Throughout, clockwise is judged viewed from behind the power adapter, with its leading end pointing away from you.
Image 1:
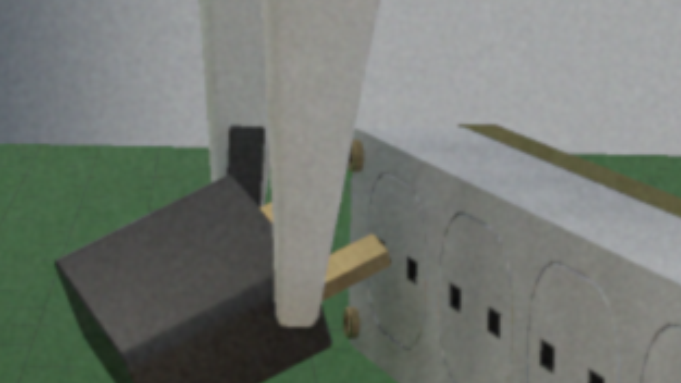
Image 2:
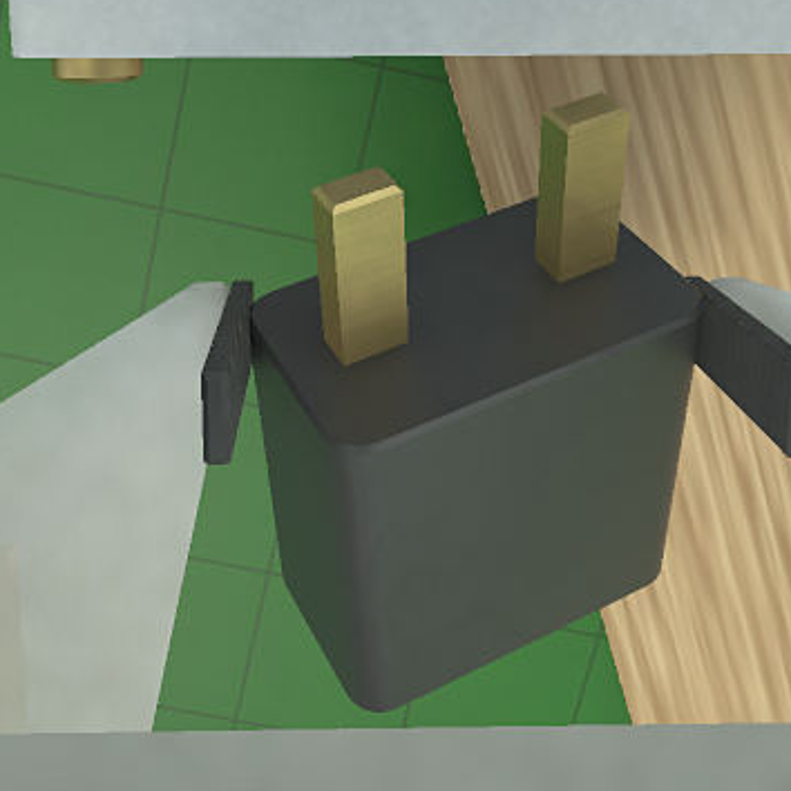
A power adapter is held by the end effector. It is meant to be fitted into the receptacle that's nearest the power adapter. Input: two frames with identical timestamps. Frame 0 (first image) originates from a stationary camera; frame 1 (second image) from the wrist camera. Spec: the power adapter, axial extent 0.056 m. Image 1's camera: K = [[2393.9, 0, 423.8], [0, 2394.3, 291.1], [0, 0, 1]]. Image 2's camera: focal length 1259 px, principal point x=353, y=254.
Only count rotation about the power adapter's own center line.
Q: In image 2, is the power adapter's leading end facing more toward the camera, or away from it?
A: toward

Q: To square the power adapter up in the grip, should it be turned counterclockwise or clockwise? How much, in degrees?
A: 26° counterclockwise
